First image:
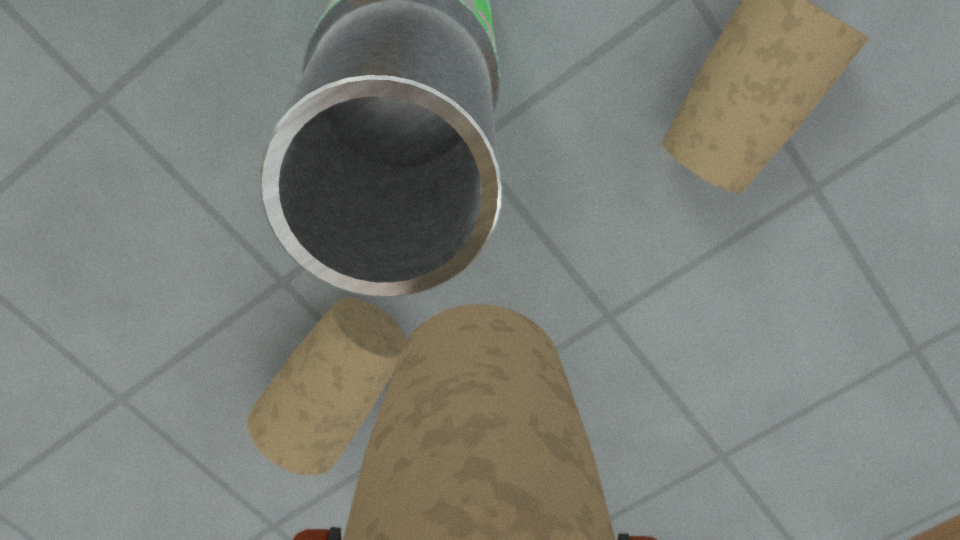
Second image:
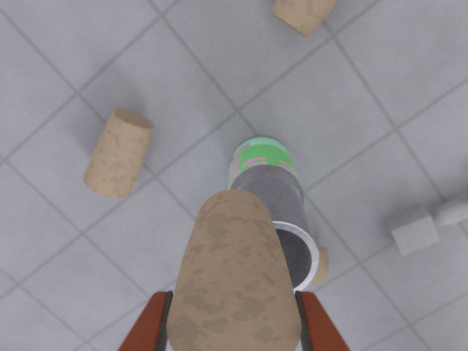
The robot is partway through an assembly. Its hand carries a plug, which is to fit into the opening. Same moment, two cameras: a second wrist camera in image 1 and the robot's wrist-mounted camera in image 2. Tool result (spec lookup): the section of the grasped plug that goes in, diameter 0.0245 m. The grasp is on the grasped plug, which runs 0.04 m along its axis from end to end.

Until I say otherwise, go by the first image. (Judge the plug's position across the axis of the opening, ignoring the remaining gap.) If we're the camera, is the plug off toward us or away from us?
away from us

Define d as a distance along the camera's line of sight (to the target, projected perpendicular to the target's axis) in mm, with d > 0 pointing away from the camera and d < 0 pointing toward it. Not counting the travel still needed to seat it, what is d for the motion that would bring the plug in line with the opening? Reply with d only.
-19.5

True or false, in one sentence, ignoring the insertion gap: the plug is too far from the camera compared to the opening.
True, it is too far from the camera.

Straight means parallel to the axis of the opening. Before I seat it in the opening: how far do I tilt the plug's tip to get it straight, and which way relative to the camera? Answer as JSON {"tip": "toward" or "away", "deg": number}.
{"tip": "toward", "deg": 4}

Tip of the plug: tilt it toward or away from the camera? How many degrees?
Toward, 4°

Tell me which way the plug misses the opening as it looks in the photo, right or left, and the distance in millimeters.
Right, 13.4 millimeters

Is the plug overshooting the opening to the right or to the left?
right
